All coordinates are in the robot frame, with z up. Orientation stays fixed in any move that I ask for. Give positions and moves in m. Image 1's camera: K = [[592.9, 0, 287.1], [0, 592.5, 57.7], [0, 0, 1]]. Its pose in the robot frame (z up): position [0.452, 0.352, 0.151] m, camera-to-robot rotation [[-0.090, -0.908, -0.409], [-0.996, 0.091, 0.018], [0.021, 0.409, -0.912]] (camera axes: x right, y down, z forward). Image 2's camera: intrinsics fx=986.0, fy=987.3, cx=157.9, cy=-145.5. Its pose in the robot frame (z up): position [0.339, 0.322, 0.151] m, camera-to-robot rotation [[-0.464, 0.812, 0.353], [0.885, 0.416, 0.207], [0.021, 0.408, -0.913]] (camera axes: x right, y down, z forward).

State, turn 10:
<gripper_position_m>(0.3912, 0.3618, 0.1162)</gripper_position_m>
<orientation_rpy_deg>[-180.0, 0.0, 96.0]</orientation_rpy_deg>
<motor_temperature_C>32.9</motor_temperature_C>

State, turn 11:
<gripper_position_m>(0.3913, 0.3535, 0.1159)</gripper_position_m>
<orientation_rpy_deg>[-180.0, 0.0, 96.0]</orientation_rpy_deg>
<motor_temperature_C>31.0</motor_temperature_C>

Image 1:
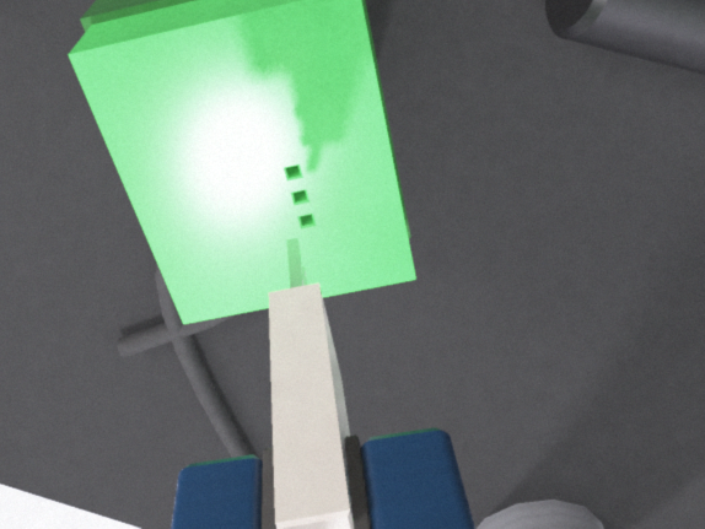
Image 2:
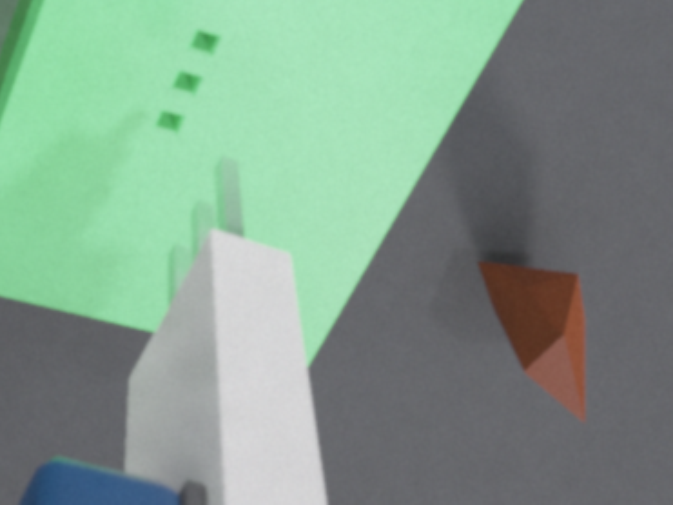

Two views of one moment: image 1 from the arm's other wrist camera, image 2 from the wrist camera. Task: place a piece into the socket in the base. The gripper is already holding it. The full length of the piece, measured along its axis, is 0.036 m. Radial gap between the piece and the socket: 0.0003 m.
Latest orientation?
[-180.0, 0.0, 96.0]

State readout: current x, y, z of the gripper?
(0.3913, 0.3535, 0.1159)

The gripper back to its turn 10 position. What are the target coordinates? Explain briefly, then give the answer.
Now at (0.3913, 0.3535, 0.1159)
Move by (-0.0001, 0.0083, 0.0003)
x: 0.3913 - 0.0001 = 0.3912
y: 0.3535 + 0.0083 = 0.3618
z: 0.1159 + 0.0003 = 0.1162
Final answer: (0.3912, 0.3618, 0.1162)

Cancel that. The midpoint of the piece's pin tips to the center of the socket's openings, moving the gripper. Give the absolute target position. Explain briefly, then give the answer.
Now at (0.3913, 0.3535, 0.1159)
Move by (0.0000, -0.0007, -0.0165)
x: 0.3913 + 0.0000 = 0.3913
y: 0.3535 - 0.0007 = 0.3528
z: 0.1159 - 0.0165 = 0.0994
Final answer: (0.3913, 0.3528, 0.0994)
